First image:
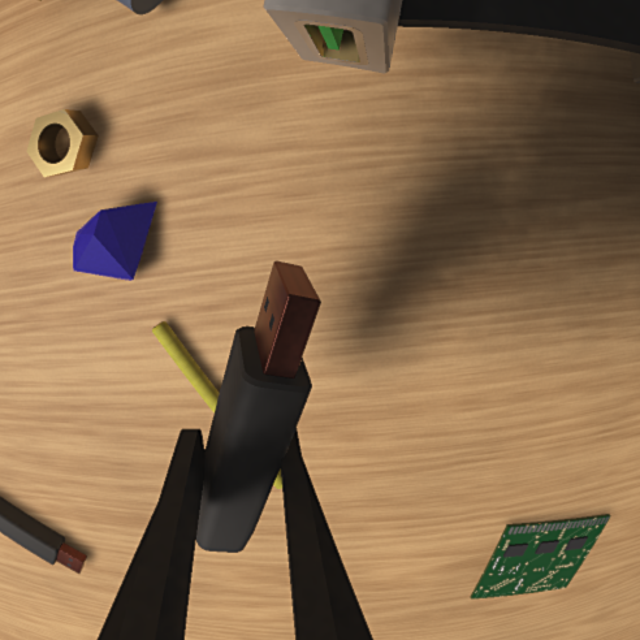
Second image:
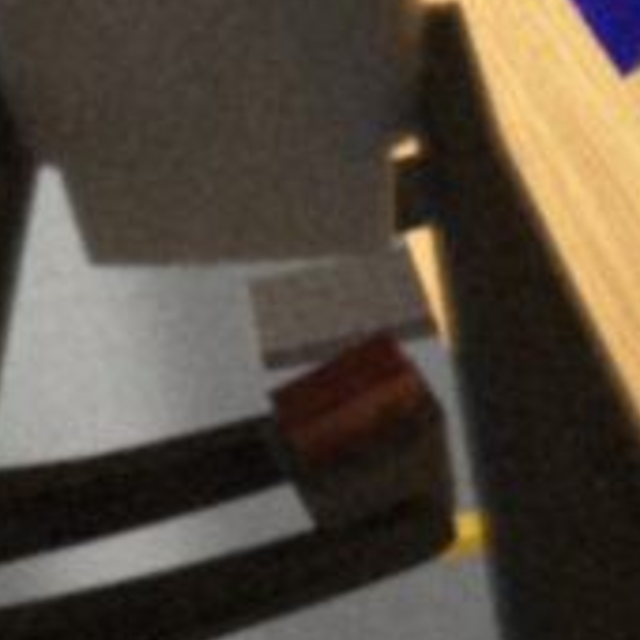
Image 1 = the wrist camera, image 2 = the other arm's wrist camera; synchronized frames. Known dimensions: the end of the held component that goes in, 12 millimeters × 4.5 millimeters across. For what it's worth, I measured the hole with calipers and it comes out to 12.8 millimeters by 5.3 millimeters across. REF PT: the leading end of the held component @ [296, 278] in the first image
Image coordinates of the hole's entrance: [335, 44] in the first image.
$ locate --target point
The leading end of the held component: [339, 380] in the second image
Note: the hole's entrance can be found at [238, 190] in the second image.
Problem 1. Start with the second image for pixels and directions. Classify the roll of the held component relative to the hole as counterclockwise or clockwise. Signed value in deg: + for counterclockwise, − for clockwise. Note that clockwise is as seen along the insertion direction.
-25
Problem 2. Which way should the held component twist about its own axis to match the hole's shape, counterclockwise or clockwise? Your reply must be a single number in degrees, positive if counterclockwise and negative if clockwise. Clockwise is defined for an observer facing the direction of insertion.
25
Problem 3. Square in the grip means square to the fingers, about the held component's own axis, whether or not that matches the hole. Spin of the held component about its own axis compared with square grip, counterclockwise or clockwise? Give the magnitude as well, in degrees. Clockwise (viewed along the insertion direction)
6° clockwise
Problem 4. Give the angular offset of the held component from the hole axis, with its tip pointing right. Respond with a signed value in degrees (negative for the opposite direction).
-5
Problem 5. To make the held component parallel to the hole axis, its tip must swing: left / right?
right
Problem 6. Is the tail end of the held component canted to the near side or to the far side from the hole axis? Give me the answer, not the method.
far side
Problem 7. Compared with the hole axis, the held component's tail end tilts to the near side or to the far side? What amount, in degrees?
6° to the far side
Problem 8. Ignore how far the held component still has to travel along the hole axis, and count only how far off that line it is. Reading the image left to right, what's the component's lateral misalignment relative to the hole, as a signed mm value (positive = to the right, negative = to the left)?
+6 mm
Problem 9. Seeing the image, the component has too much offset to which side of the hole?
The right
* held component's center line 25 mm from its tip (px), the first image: [251, 421]
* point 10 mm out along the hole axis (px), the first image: [318, 124]
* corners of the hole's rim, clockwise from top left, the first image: [302, 23], [352, 29], [361, 63], [321, 56]
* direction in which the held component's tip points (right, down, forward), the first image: [0.27, -0.89, -0.37]
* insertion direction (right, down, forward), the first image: [0.19, -0.94, -0.27]
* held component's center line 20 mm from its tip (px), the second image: [361, 445]
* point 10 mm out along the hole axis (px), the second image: [250, 265]
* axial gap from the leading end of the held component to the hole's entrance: 30 mm
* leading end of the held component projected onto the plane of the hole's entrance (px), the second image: [324, 186]
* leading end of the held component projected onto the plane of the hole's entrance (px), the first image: [341, 58]
